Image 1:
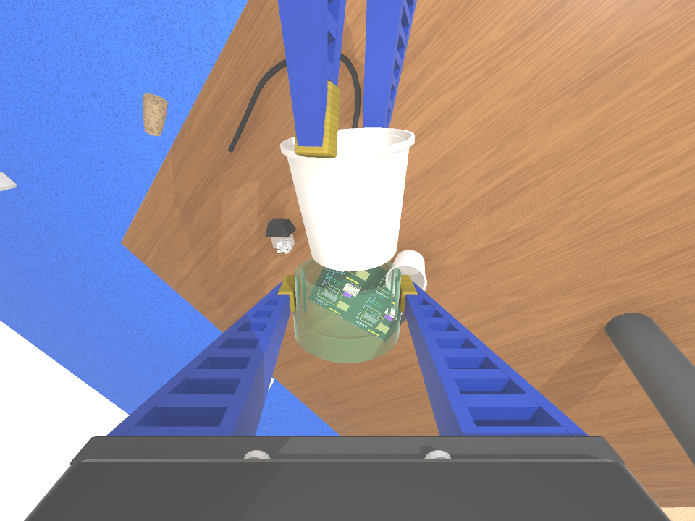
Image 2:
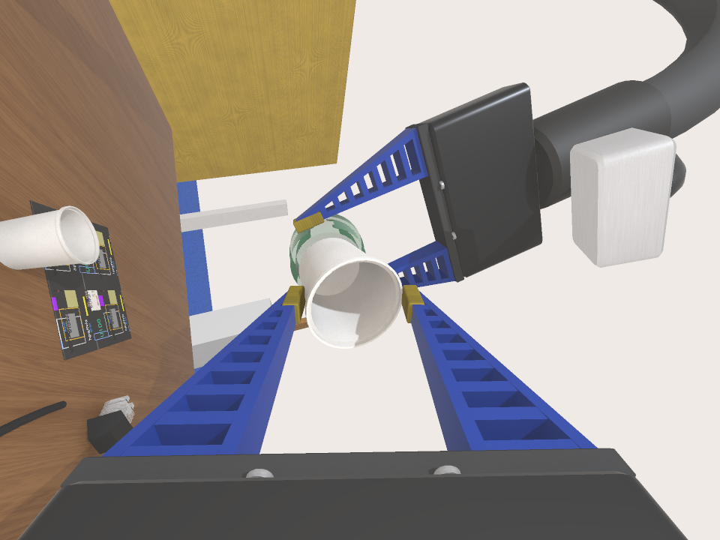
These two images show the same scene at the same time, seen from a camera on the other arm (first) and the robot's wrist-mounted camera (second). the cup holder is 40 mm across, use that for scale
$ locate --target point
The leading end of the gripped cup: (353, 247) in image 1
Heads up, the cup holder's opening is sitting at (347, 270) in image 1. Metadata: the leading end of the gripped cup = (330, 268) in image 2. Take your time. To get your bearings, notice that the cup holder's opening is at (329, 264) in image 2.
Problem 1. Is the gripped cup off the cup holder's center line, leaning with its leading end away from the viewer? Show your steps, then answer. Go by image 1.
If it were straight, the gripped cup would be seen about 71° from end-on
It's seen about 61° from end-on
Its back end leans 71 - 61 = 10° toward the viewer, so its leading end points away from the viewer
Answer: Yes

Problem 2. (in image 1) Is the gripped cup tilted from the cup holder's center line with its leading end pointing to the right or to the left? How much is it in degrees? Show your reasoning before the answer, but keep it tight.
Leading end at (353, 247)
30 mm back along its center line: (349, 175)
If it were straight, that would be at (355, 173)
The difference has a component of 6.4 px to the left
At about 2.67 px/mm, that's 6.4 / 2.67 = 2.4 mm
Its back end leans asin(2.4 / 30) = 5° that way, so its leading end points to the right
Answer: 5 degrees right
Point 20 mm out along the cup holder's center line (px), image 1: (348, 225)
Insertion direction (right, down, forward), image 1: [-0.02, 0.93, 0.36]
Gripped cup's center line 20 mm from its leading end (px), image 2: (341, 283)
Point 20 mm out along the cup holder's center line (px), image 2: (331, 278)
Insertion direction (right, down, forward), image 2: [-0.16, -0.41, 0.90]
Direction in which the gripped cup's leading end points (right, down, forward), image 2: [-0.36, -0.39, 0.85]
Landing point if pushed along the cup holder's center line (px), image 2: (329, 260)
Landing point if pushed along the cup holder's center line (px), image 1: (353, 271)

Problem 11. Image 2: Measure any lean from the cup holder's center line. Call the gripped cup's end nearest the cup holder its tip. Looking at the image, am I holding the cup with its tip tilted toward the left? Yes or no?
Yes

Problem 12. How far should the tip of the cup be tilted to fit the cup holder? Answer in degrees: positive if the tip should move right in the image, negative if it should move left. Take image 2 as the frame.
+12°
